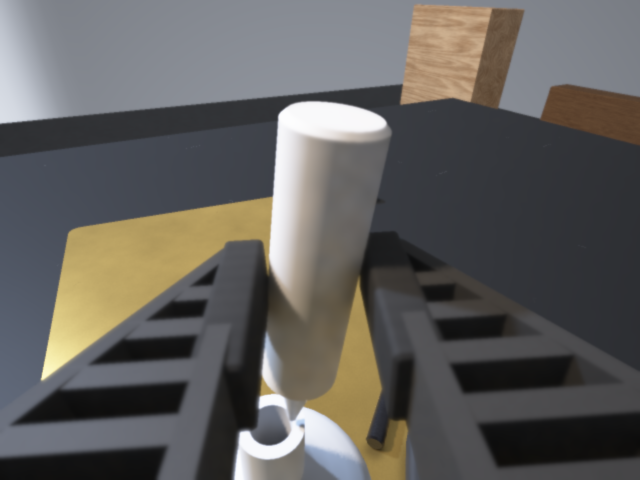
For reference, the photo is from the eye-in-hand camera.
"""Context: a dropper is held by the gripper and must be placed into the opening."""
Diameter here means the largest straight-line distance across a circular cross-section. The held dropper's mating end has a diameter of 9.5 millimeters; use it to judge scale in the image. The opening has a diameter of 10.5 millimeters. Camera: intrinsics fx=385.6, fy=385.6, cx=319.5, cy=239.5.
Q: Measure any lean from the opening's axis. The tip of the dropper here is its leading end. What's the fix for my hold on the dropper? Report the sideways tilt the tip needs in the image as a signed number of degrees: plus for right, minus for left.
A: 5°
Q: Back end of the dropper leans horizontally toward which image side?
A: Right
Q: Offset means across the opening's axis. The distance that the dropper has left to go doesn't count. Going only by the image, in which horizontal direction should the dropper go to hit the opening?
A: Leftward
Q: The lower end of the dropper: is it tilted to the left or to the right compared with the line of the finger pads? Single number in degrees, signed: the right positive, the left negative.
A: -9
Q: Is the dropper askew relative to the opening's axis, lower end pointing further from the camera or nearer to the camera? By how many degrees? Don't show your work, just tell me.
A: 1 degree further
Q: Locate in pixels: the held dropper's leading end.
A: [292, 417]
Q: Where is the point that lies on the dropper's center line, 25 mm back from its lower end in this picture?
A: [303, 344]
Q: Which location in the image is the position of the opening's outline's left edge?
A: [248, 426]
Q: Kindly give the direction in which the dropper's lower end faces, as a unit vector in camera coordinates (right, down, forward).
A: [-0.12, 0.84, 0.53]
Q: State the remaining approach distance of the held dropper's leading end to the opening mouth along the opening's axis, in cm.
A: 0.2 cm
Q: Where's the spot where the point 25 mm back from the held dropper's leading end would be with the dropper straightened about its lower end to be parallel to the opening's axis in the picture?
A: [291, 343]
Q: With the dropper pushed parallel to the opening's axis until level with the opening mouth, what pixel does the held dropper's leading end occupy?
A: [292, 422]
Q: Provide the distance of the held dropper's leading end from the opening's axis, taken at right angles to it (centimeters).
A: 0.5
